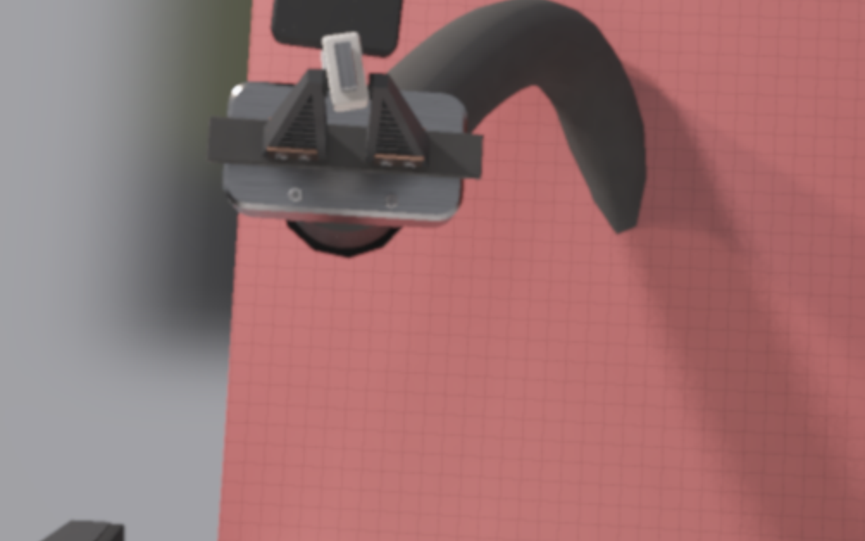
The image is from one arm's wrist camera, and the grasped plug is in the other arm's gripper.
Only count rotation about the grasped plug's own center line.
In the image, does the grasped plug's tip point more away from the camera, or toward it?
Toward

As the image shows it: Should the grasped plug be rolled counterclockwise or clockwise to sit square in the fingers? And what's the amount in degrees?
Clockwise, 12.4°
